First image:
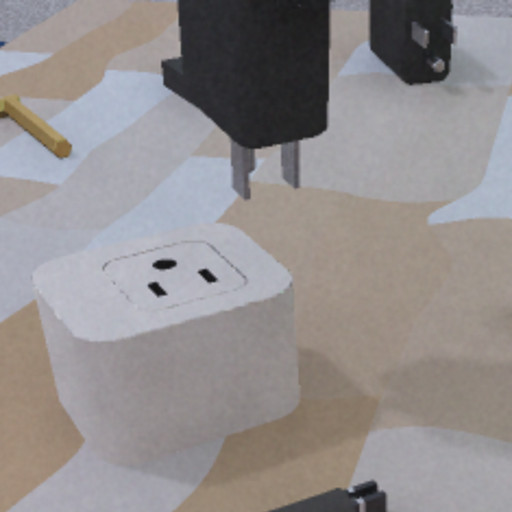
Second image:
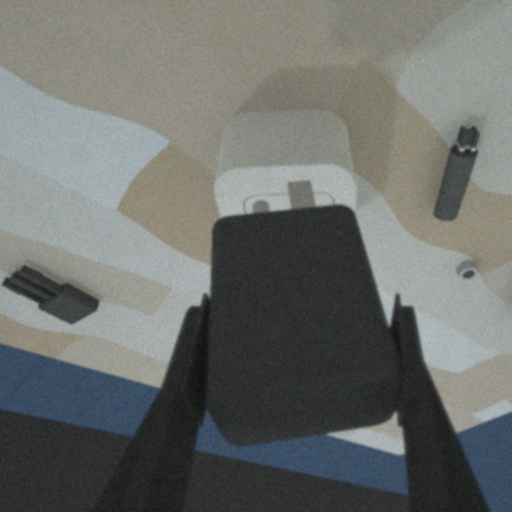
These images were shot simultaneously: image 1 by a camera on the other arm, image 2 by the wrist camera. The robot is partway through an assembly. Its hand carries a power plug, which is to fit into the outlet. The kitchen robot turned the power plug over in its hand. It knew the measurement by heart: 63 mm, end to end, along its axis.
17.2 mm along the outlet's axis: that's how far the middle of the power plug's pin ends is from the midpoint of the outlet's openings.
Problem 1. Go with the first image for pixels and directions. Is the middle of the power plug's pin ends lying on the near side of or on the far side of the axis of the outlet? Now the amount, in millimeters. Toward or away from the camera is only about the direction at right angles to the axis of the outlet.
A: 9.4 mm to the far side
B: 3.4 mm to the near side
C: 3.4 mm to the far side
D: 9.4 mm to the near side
A
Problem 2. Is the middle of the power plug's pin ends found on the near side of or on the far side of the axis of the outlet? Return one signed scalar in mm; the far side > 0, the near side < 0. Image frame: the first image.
9.4
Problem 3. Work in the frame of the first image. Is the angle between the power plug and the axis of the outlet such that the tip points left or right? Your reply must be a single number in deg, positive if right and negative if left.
-2
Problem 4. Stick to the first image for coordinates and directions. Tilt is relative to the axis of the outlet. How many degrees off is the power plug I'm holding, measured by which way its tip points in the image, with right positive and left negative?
-2°
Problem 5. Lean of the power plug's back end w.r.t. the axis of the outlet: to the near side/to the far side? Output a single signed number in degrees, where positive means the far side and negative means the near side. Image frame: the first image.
-5
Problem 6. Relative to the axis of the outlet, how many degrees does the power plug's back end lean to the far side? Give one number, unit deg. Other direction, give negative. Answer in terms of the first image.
-5
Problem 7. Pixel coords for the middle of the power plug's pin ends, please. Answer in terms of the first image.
(256, 180)
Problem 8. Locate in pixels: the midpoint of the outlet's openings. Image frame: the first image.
(174, 273)
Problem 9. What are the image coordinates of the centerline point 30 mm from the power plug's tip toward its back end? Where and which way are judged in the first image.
(252, 47)
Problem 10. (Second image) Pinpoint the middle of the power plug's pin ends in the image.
(282, 203)
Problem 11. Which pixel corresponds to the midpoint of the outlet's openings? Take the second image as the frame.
(291, 225)
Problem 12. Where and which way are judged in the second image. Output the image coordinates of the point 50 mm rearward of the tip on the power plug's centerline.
(302, 354)
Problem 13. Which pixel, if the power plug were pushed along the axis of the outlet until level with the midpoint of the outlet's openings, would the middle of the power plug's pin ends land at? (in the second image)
(282, 167)
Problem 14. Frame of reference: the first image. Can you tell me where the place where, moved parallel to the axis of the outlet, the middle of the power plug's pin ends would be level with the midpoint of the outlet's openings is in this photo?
(261, 249)
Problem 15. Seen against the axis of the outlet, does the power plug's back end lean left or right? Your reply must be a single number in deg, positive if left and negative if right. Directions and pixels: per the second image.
-5
